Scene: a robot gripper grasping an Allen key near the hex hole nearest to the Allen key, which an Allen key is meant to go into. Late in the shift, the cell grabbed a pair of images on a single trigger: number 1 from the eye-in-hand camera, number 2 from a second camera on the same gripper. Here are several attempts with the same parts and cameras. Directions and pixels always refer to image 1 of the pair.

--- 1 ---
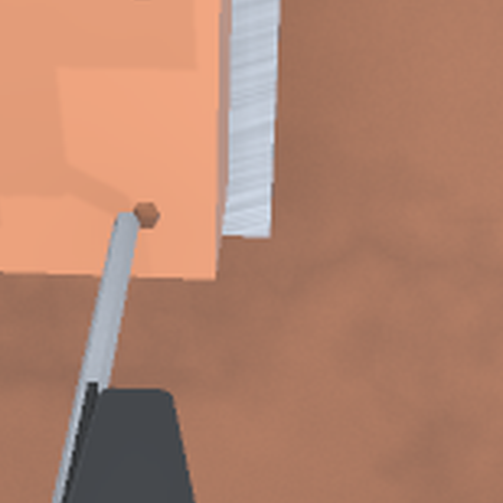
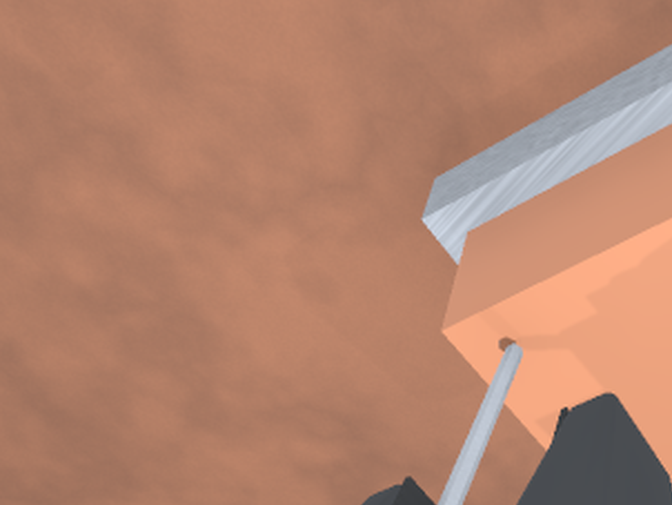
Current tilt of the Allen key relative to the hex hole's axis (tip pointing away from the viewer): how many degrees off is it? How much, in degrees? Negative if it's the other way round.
-9

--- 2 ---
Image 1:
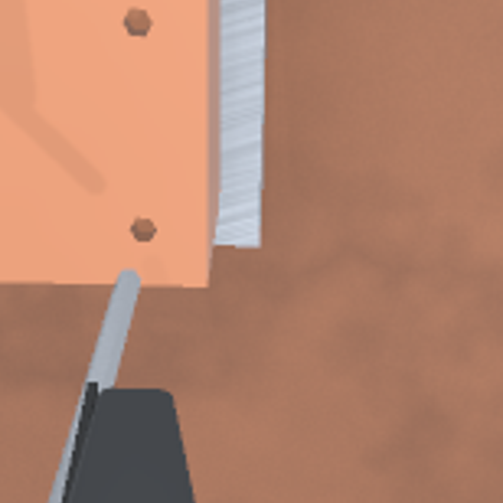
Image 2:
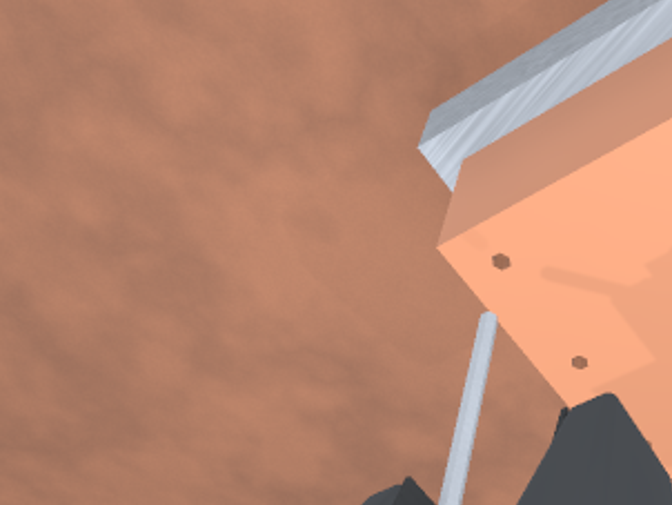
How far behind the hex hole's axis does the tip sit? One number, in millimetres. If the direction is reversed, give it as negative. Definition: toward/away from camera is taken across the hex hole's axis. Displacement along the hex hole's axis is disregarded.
0.0
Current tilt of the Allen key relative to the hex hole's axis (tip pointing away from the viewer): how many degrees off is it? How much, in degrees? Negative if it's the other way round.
0
